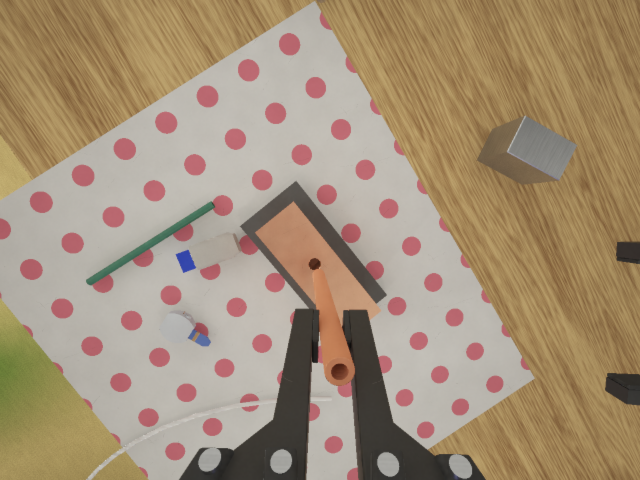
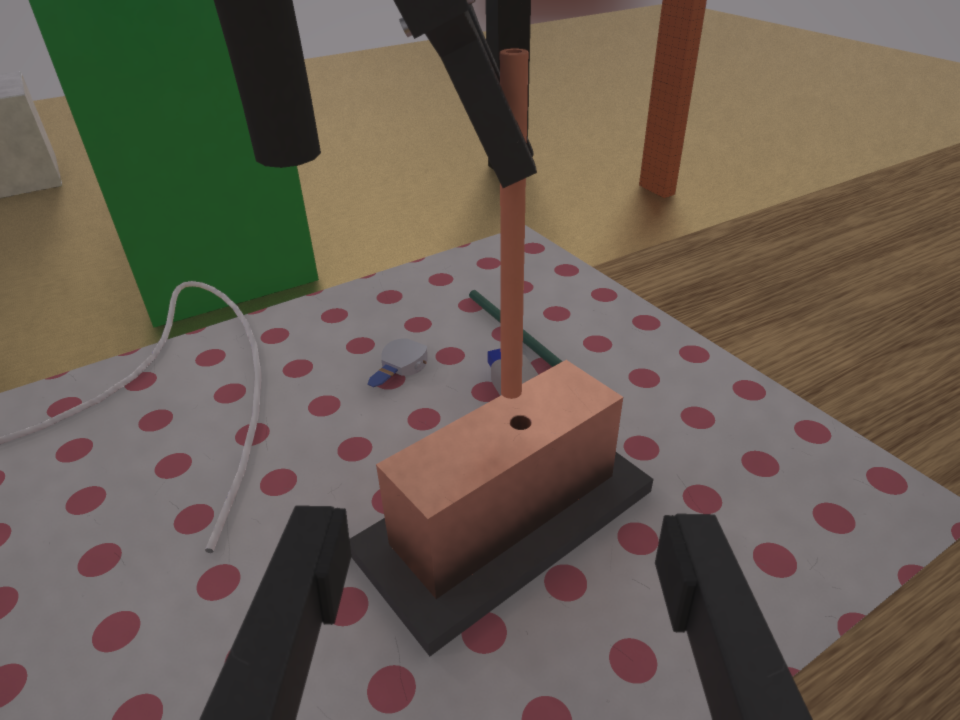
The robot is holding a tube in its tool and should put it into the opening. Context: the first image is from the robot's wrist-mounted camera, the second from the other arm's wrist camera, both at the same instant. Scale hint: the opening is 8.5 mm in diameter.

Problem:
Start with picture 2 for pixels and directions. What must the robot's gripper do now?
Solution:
Move the tube 3.8 mm right and 1.7 mm to the far side. Then push it straight in.
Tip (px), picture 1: (318, 274)
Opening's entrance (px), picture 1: (314, 264)
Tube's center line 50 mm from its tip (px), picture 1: (323, 296)
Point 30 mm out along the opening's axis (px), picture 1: (317, 273)
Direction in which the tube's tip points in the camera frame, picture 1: [-0.05, -0.09, 0.99]
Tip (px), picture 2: (511, 392)
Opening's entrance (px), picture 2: (520, 422)
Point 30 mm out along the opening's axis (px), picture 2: (521, 363)
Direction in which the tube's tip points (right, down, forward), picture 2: [0.02, 0.81, 0.58]
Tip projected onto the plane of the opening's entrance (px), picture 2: (511, 424)
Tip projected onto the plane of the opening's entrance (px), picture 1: (316, 269)
